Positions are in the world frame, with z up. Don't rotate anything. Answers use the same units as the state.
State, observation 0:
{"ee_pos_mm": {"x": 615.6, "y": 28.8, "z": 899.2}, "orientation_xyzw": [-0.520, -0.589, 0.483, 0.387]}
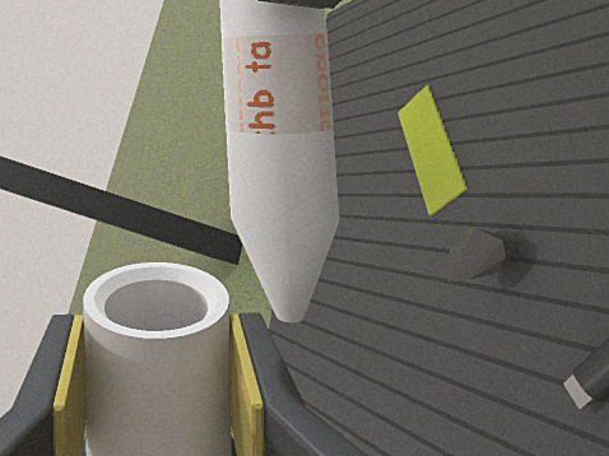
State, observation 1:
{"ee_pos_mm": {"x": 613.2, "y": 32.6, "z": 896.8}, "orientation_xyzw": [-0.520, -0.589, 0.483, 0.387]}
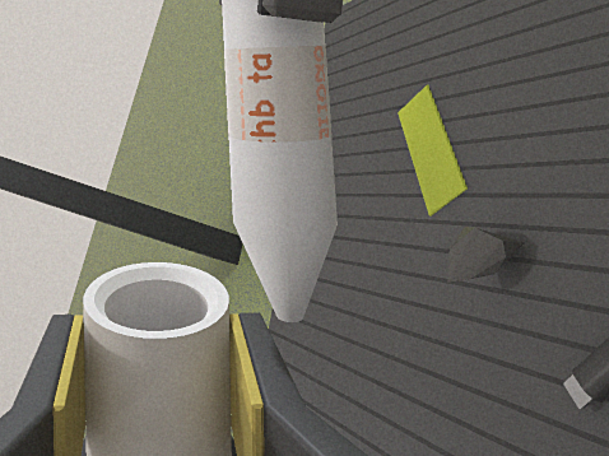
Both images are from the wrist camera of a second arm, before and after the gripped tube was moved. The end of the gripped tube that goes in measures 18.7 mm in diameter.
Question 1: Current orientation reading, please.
[-0.520, -0.589, 0.483, 0.387]
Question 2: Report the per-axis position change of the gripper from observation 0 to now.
{"x": -2.4, "y": 3.8, "z": -2.4}
